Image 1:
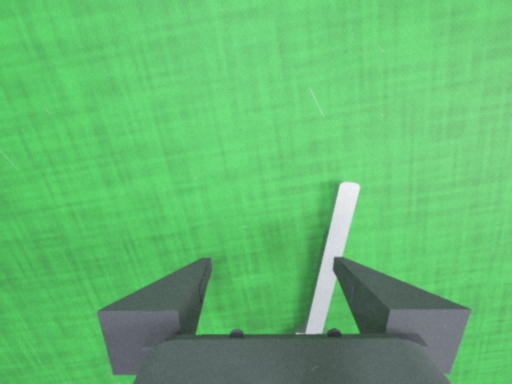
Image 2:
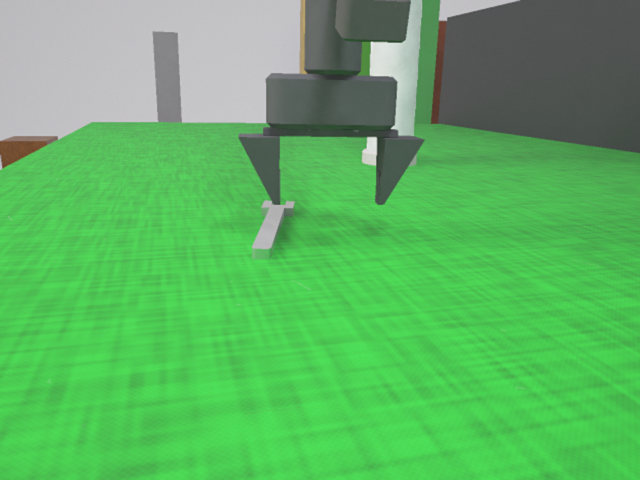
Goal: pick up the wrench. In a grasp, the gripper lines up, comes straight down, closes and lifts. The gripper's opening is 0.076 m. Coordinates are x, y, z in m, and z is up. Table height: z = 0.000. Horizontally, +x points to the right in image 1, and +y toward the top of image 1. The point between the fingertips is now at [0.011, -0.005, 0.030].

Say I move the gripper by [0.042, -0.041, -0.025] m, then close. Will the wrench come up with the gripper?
Yes.

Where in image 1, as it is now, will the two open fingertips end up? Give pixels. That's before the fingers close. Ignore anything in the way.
[274, 290] and [370, 289]

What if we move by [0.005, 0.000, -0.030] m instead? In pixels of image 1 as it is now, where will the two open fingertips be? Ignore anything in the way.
[226, 240] and [325, 239]

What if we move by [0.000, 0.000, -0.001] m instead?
[212, 262] and [332, 262]
